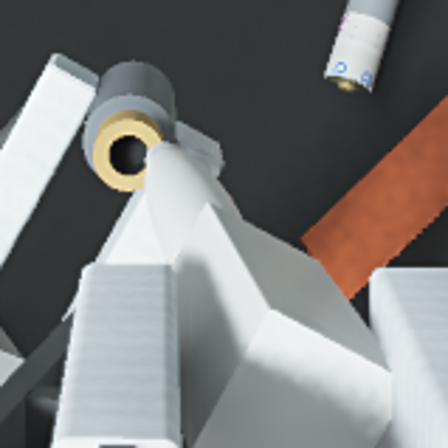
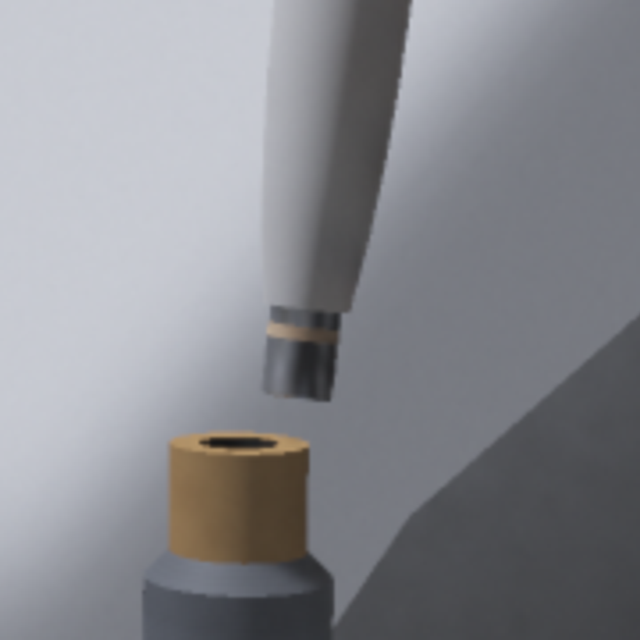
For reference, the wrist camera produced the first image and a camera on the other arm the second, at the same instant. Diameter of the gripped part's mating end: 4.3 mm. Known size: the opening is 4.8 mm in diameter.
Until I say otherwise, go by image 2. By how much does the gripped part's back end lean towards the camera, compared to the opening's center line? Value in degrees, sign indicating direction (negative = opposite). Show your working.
If it were straight, the gripped part would be seen about 82° from end-on
It's seen about 85° from end-on
Its back end leans 85 - 82 = 3° further from the camera, so its tip points nearer to the camera
Answer: -3
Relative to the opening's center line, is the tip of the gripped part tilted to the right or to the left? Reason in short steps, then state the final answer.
Tip at [296, 396]
20 mm back along its center line: [334, 65]
If it were straight, that would be at [298, 62]
The difference has a component of 37.0 px to the right
At about 16.81 px/mm, that's 37.0 / 16.81 = 2.2 mm
Its back end leans asin(2.2 / 20) = 6° that way, so its tip points to the left
Answer: Left
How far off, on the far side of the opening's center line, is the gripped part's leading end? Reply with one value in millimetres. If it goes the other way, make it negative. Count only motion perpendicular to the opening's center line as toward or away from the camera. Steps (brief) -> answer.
Image 2: tip at [296, 396], opening at [238, 442]
Image 1: tip at [163, 160], opening at [128, 155]
Let g be the gap along the axis, d the offset away from image 2's camera, and s the offset to the right in image 2
s ≈ 3.4 mm
In image 2 it looks 2.8 mm out along the axis: 0.99 g + 0.16 d = 2.8
In image 1 it looks 0.2 mm out along the axis: 0.21 g - 0.86 d + 0.47 s = 0.2
Solving: g = 2.5 mm, d = 2.2 mm
Answer: 2.2
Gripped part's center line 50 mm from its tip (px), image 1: [237, 300]
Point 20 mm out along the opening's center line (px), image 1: [124, 196]
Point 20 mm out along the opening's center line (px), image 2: [240, 104]
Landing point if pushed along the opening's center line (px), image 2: [295, 438]
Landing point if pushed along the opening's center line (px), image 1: [163, 156]
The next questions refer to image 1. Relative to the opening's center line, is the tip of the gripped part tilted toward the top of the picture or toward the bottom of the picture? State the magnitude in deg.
Up, 1°
